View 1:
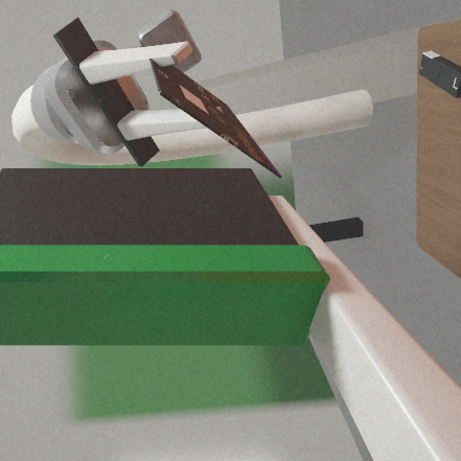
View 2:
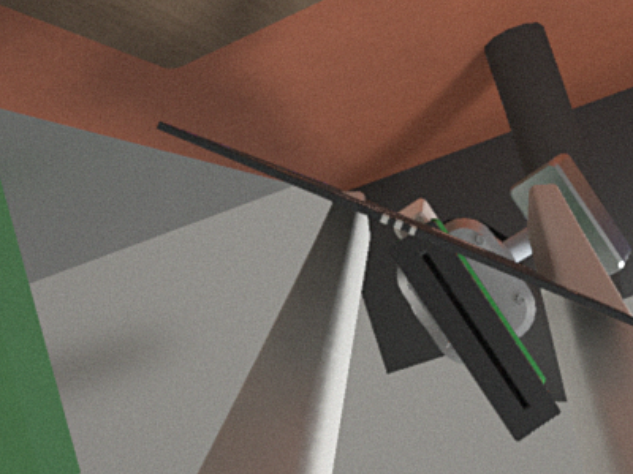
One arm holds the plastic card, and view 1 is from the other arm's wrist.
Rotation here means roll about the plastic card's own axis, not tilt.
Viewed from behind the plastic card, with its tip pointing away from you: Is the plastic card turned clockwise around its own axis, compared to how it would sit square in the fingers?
yes
